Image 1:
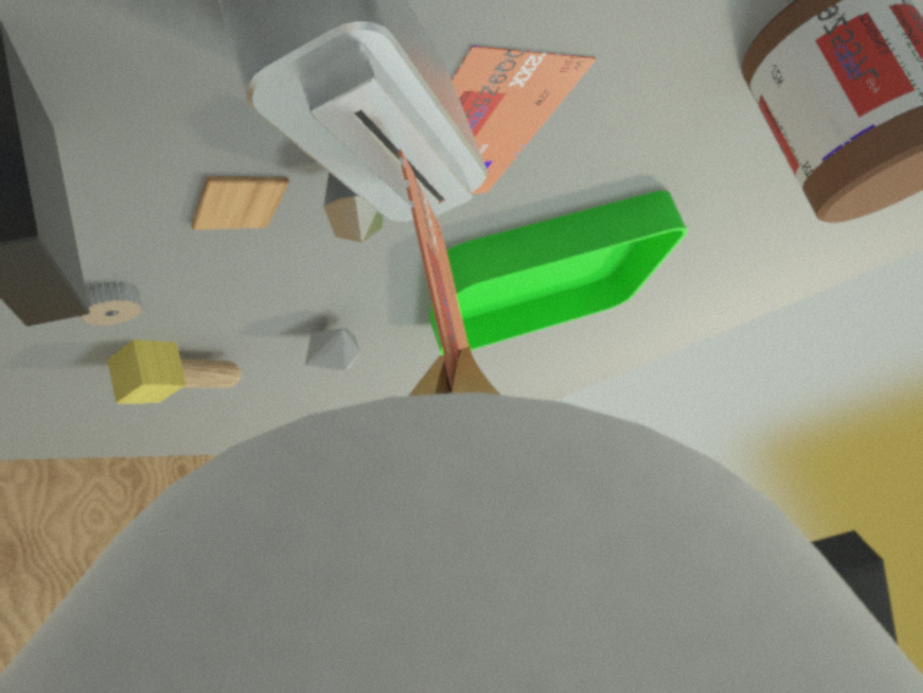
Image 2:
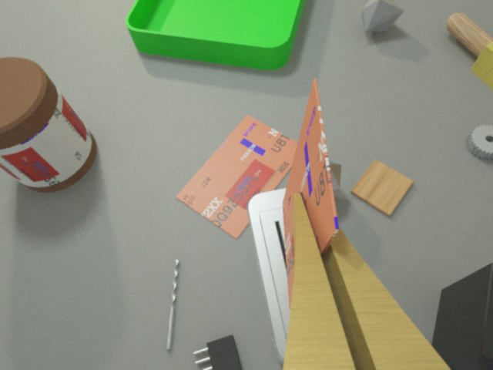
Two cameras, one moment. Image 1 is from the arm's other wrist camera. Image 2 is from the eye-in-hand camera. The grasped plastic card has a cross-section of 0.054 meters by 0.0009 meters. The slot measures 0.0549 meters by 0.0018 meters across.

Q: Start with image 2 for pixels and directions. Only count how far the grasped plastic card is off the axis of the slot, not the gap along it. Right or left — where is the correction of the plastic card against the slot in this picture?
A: Right

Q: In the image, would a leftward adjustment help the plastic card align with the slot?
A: No

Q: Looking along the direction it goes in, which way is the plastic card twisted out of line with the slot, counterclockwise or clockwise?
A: It's twisted 10° clockwise out of line.

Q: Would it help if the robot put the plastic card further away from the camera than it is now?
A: No

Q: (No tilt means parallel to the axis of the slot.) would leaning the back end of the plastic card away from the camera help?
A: no

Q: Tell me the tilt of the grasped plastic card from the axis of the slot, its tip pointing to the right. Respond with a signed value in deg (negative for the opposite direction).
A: -6

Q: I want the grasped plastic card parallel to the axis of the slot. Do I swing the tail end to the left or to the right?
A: left
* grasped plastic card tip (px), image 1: (421, 192)
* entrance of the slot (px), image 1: (405, 163)
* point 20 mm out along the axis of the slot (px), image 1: (429, 230)
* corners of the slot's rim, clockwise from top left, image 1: (355, 115), (362, 112), (444, 199), (438, 202)
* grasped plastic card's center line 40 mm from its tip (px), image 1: (454, 335)
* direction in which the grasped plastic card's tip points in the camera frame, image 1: [-0.22, -0.96, 0.19]
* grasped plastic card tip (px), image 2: (286, 252)
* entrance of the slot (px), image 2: (289, 272)
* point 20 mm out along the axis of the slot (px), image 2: (290, 261)
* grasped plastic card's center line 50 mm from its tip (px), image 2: (303, 203)
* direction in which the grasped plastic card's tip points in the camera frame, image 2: [-0.04, 0.52, 0.85]
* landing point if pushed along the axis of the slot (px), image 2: (286, 255)
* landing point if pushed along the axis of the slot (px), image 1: (416, 178)

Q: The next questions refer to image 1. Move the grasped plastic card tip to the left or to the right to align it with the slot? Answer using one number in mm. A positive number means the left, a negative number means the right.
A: 1.4

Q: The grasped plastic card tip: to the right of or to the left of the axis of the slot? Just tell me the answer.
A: right
